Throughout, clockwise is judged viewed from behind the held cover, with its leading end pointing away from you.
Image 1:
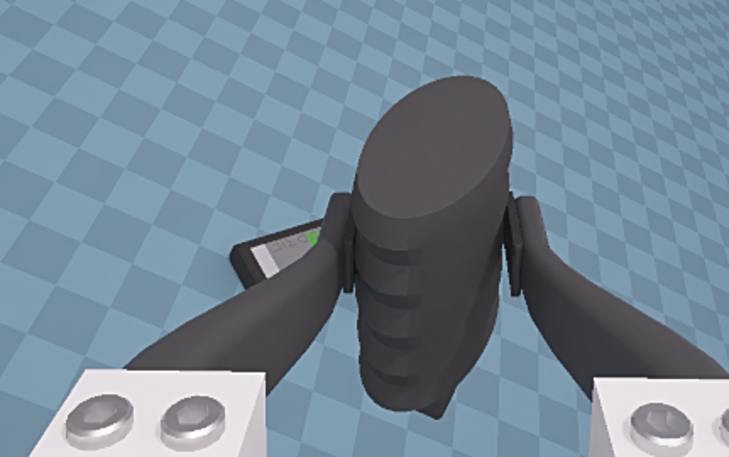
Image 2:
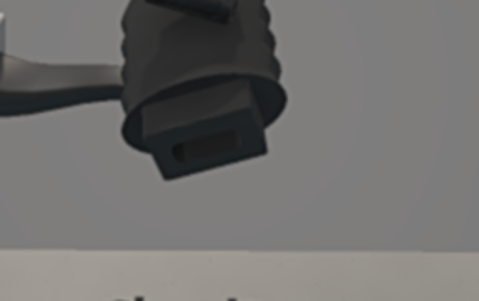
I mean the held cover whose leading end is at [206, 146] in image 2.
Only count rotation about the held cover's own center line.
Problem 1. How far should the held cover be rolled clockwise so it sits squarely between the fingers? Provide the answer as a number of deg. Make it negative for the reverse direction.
-24
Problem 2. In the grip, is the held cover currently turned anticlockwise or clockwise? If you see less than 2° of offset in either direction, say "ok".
Clockwise
